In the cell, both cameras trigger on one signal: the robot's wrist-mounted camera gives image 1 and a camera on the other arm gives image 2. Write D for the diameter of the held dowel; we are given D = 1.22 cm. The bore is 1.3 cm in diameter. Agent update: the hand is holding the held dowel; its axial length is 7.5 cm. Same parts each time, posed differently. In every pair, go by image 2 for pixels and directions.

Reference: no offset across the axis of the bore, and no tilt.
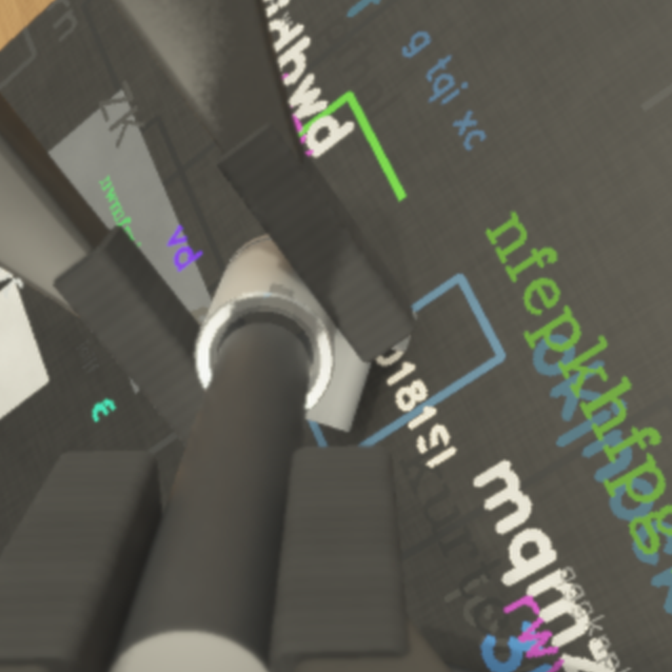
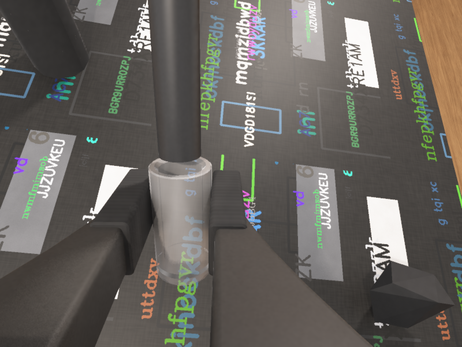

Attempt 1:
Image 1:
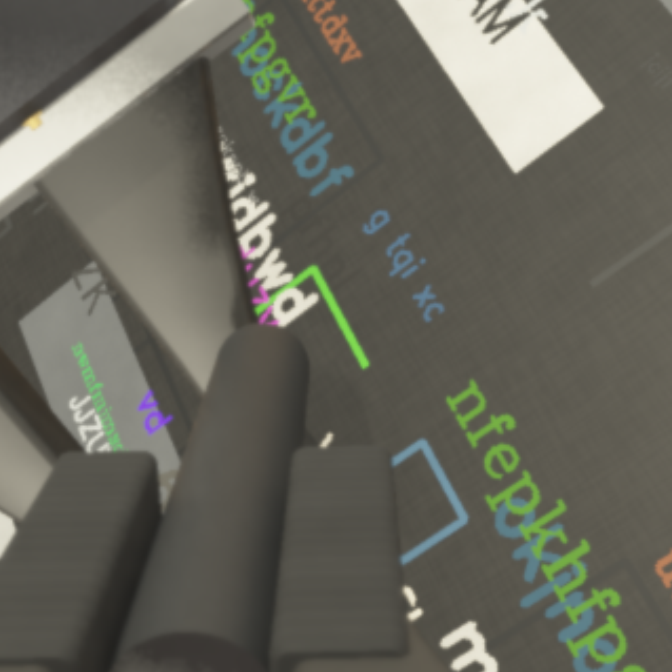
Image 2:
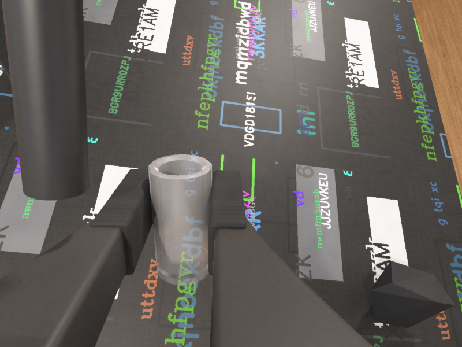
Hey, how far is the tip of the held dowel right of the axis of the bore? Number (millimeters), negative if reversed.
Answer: -29
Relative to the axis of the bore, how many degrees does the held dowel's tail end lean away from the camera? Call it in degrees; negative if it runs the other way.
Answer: 2
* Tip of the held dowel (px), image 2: (57,187)
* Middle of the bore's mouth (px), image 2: (180,164)

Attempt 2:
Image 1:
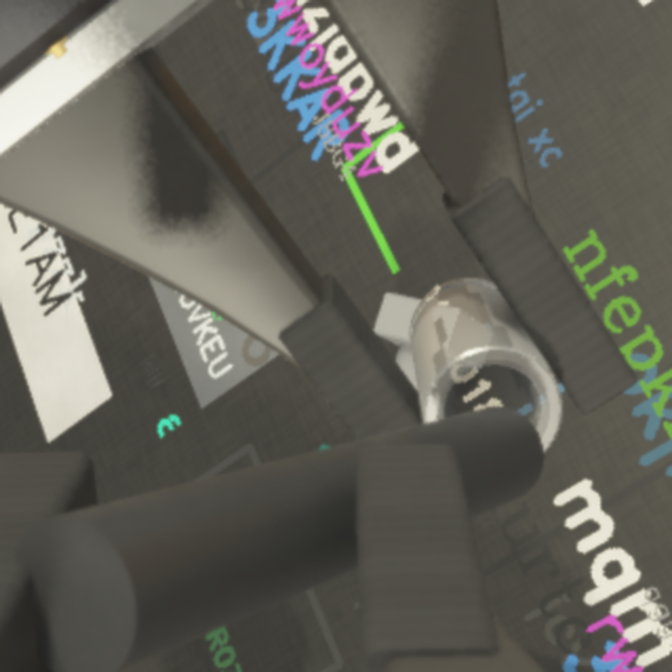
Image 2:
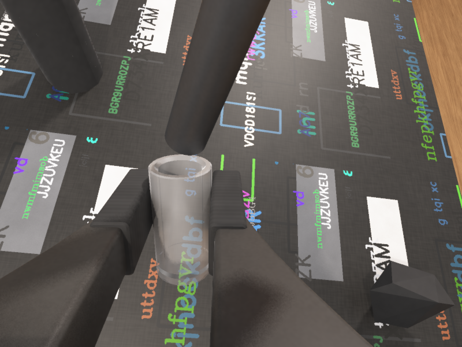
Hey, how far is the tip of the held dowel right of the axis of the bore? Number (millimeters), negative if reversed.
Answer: 2
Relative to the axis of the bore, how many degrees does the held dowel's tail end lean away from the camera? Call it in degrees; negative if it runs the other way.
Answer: -31
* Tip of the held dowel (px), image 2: (185,138)
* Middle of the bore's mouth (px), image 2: (180,164)

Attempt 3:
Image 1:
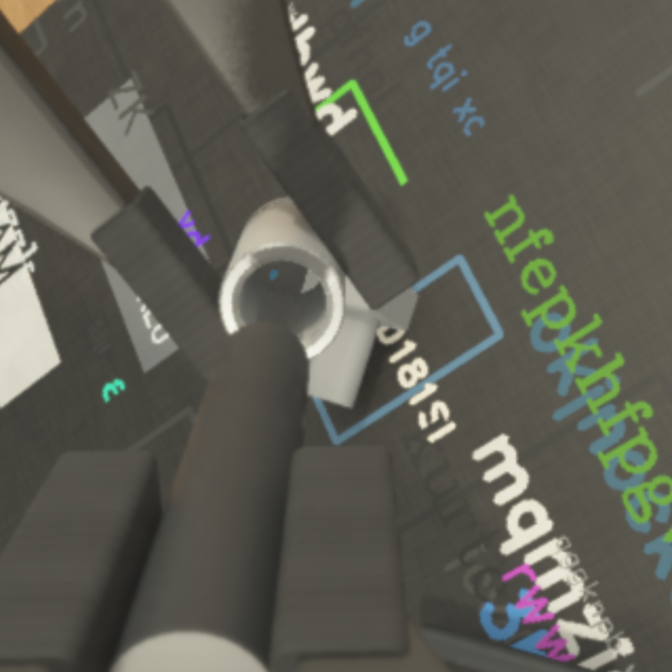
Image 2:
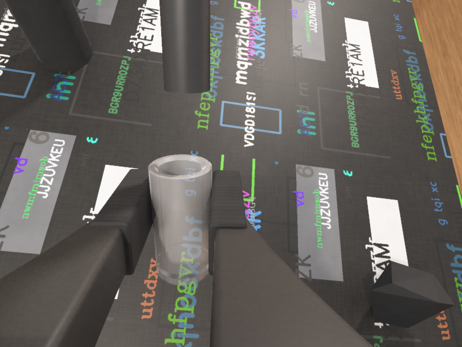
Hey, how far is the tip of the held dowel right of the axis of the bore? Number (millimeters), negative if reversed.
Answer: 3
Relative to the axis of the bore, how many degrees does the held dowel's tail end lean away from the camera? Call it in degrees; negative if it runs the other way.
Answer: 0
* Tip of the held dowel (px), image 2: (187,89)
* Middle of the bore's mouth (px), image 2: (180,164)

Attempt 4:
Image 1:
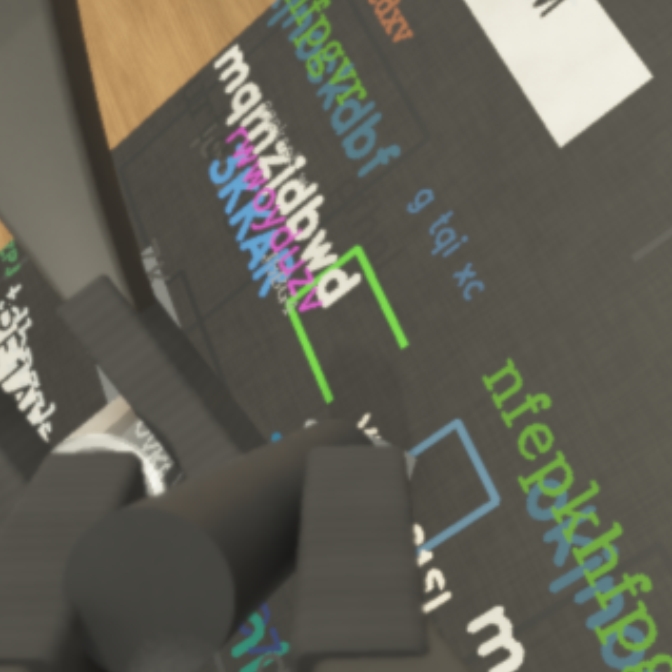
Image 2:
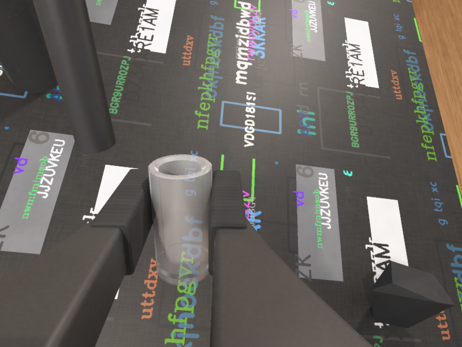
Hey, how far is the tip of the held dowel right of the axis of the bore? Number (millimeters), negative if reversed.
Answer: -24
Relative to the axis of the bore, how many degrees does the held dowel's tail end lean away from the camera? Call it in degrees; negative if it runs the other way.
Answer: -9
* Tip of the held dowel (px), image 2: (96,143)
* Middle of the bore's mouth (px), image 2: (180,164)
